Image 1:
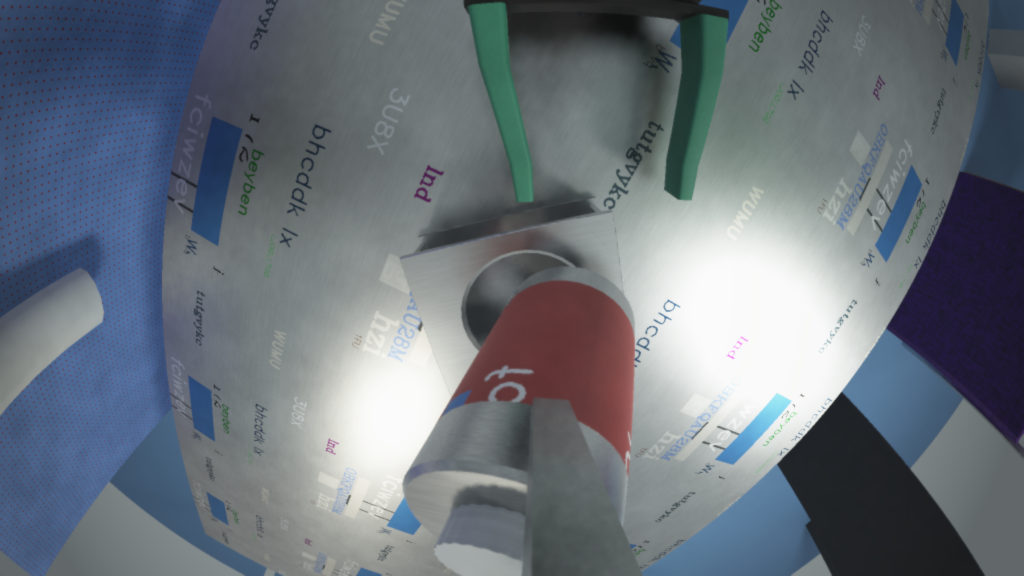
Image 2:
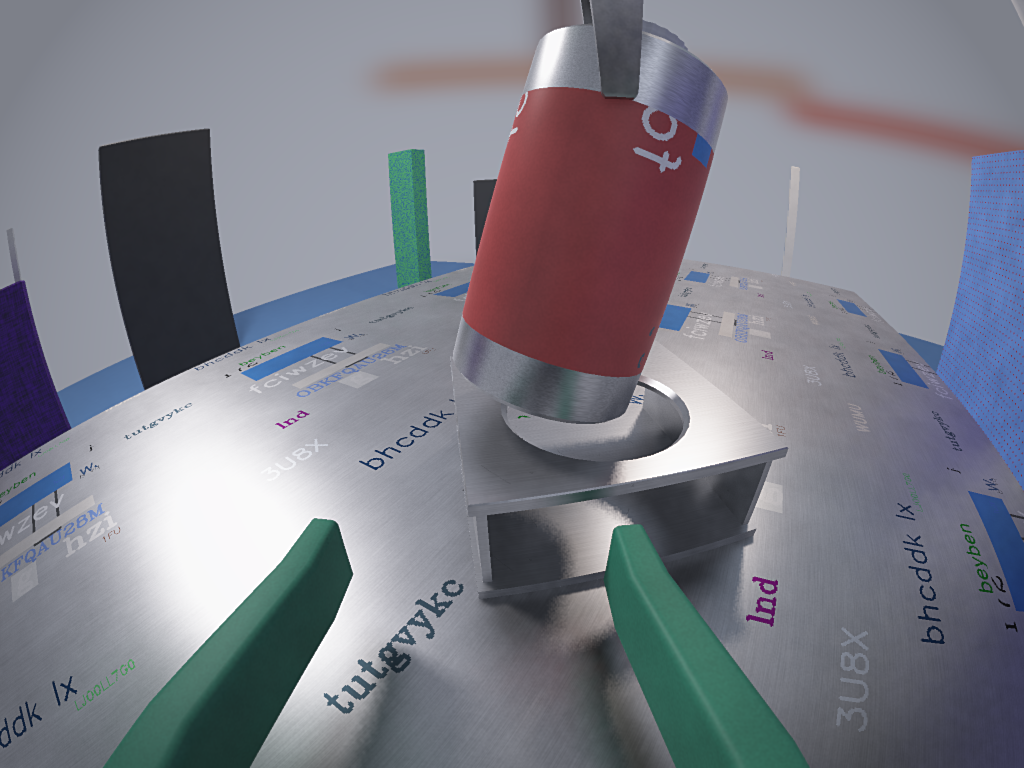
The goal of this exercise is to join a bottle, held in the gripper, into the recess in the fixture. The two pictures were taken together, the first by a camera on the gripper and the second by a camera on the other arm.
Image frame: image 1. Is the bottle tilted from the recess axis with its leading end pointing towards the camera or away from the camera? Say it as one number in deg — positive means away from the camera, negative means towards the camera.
-1

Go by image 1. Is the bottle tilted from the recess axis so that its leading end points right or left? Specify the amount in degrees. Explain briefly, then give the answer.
Leading end at [570, 324]
50 mm back along its center line: [550, 392]
If it were straight, that would be at [588, 388]
The difference has a component of 37.8 px left
At about 2.65 px/mm, that's 37.8 / 2.65 = 14.3 mm
Its back end leans asin(14.3 / 50) = 17° that way, so its leading end points right
Answer: 17 degrees right

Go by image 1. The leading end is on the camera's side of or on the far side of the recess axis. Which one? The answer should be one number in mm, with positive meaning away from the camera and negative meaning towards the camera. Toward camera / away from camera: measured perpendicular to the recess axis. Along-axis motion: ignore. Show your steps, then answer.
Image 1: leading end at [570, 324], recess at [528, 314]
Image 2: leading end at [540, 379], recess at [596, 404]
Let g be the gap along the axis, d the offset away from image 1's camera, and s the offset to the right in image 1
s ≈ 19.6 mm
In image 1 it looks 6.5 mm out along the axis: 0.46 g + 0.88 d - 0.1 s = 6.5
In image 2 it looks 6.9 mm out along the axis: 0.88 g + 0.44 d - 0.17 s = 6.9
Solving: g = 9.2 mm, d = 4.8 mm
Answer: 4.8

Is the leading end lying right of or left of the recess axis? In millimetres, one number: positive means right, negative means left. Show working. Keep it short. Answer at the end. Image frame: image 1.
Leading end at [570, 324], recess at [528, 314]
Gap along the axis ≈ 9.4 mm
Pushed straight in, it lands at [567, 315]
Its miss has a component of 38.7 px right
Scale that way ≈ 1.97 px/mm
Offset = 38.7 / 1.97 = 19.6 mm
Answer: 19.6
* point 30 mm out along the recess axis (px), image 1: [531, 346]
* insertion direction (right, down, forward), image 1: [0.00, -0.40, 0.92]
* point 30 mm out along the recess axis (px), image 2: [601, 324]
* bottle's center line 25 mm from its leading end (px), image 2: [561, 312]
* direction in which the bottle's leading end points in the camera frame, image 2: [-0.26, 0.89, 0.37]
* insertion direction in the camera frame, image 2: [0.02, 0.90, 0.44]
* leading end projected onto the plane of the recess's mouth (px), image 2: [540, 403]

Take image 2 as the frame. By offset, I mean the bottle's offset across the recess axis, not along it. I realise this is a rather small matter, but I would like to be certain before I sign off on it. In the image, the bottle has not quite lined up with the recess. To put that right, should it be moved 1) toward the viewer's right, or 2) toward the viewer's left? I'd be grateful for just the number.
1

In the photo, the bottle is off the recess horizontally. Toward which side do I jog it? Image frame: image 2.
The right side
